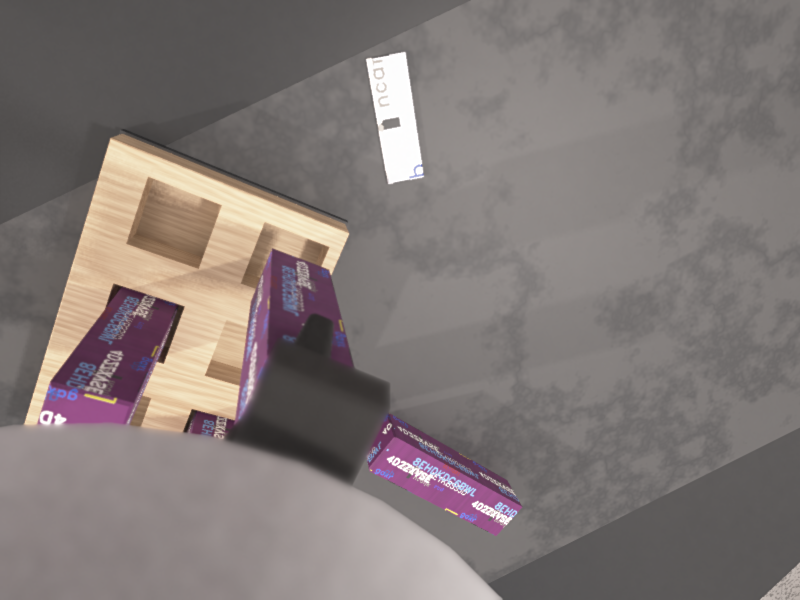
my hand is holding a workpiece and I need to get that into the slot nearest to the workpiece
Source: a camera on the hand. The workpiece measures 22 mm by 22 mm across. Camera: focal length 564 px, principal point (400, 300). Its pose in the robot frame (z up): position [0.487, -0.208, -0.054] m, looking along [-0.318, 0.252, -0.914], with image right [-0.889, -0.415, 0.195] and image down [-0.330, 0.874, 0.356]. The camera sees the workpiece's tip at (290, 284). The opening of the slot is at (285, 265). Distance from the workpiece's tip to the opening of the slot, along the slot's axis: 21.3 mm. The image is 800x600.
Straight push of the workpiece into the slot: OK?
Yes. It's lined up and straight, so push it straight in.
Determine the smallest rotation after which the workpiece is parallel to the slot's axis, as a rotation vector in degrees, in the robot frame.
[0, 0, 0]
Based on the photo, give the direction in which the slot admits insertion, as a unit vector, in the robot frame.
[0.00, 0.00, -1.00]
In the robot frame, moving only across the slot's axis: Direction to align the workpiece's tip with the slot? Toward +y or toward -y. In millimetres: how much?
0 mm
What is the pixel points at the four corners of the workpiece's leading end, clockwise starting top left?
(273, 250), (325, 270), (305, 317), (254, 299)
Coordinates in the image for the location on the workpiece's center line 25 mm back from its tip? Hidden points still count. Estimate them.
(291, 309)
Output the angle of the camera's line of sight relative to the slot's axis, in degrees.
17
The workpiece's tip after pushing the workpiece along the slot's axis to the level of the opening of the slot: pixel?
(289, 267)
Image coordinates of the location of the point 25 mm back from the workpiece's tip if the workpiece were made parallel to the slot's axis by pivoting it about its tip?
(291, 309)
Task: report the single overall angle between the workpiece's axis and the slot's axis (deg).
0
